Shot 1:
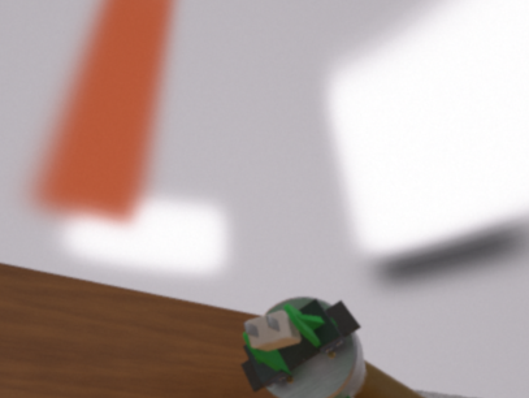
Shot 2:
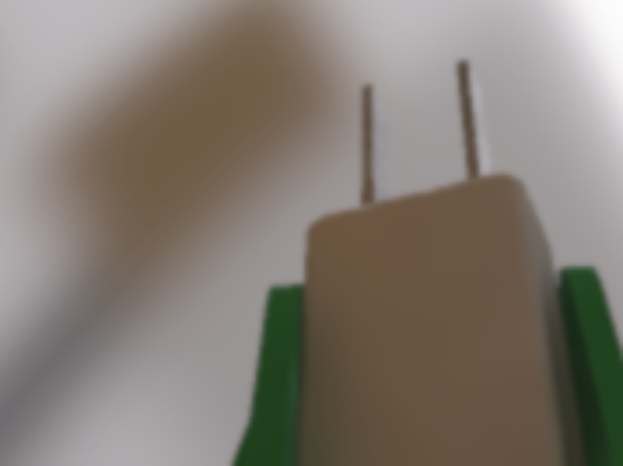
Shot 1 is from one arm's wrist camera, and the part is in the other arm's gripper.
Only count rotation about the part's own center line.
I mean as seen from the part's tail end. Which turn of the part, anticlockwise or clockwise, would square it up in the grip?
Clockwise
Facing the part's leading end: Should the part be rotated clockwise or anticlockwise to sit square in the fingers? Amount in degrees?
17 deg anticlockwise
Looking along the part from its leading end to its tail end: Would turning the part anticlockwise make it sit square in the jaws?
Yes
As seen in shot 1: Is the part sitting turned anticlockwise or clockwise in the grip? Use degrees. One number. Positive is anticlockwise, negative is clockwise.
-17
